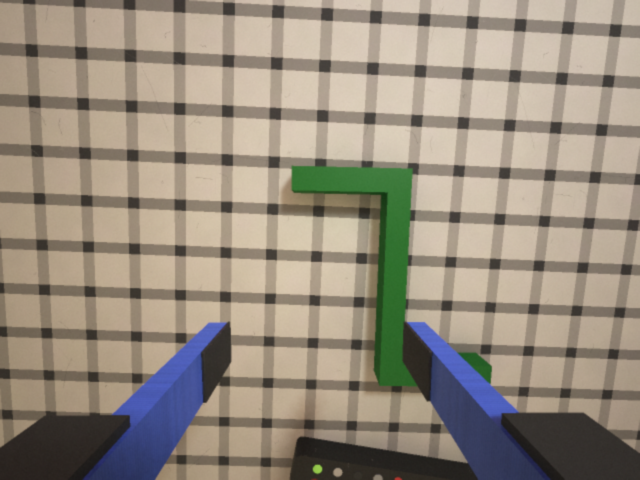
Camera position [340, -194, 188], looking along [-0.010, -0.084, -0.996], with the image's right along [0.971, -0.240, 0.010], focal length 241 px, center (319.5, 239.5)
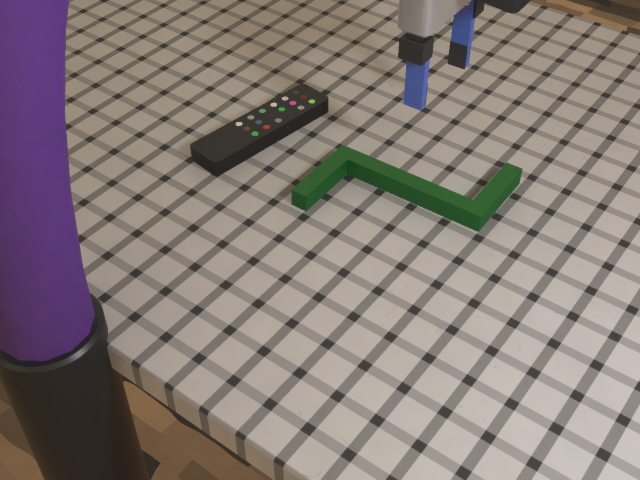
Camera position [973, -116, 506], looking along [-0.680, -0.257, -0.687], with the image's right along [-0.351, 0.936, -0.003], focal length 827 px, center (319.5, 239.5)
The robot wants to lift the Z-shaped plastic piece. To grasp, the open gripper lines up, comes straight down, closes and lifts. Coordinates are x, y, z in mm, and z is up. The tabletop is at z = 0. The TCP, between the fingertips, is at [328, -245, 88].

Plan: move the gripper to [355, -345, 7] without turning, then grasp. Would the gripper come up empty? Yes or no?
Yes

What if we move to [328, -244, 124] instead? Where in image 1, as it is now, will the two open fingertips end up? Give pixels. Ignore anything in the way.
[184, 404] and [446, 402]
